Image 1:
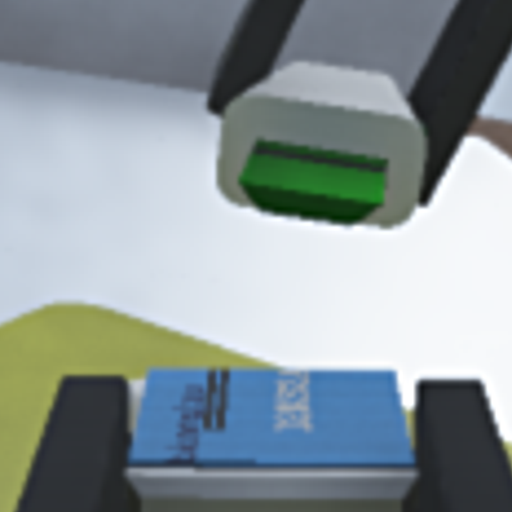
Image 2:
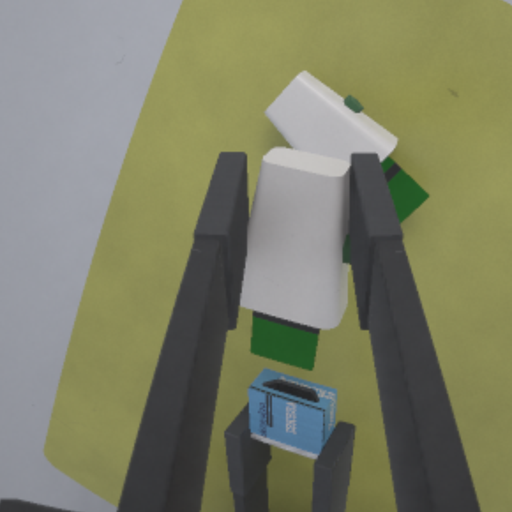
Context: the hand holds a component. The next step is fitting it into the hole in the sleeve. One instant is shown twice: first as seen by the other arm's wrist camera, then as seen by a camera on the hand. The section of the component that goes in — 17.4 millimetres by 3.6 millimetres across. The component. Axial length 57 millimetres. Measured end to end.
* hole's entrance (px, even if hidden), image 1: (271, 419)
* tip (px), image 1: (308, 206)
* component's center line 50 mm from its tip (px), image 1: (334, 109)
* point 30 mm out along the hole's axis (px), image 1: (272, 315)
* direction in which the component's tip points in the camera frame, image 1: [-0.08, 0.33, -0.94]
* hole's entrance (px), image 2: (292, 389)
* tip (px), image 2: (283, 358)
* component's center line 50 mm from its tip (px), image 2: (303, 189)
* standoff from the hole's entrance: 26 mm
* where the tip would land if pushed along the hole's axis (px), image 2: (283, 424)
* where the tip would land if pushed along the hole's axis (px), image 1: (313, 280)
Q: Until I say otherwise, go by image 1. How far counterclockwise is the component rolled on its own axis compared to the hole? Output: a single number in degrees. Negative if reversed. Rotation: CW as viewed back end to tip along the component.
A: 7
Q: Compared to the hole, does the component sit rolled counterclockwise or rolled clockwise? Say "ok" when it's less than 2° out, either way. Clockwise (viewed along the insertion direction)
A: counterclockwise
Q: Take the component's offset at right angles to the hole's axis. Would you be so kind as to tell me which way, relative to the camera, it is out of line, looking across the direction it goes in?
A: Toward the camera
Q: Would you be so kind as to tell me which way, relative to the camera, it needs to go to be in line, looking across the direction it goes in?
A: Away from the camera
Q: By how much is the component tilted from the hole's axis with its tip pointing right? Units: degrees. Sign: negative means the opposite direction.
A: -6
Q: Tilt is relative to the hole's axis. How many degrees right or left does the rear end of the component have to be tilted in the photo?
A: 6° left.
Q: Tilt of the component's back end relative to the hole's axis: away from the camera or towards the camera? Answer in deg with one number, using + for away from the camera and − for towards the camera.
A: -1
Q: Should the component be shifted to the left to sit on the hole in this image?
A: Yes
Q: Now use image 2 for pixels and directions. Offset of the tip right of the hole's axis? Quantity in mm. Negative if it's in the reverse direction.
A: -3
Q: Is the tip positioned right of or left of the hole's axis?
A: left
